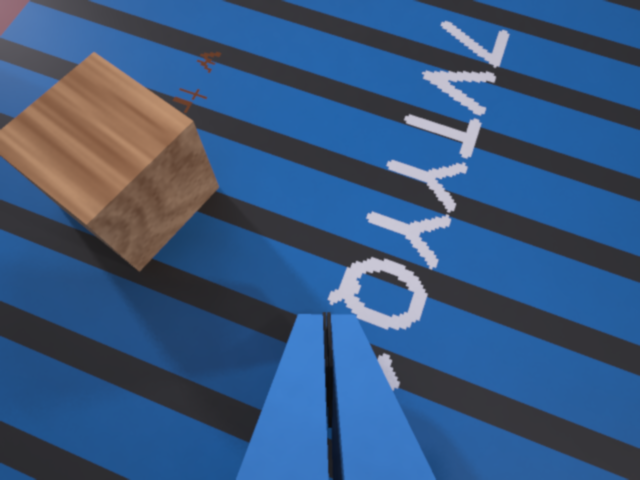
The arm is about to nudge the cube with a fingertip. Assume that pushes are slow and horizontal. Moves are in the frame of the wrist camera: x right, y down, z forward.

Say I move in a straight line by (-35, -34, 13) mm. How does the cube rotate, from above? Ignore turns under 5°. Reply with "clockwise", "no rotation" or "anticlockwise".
anticlockwise
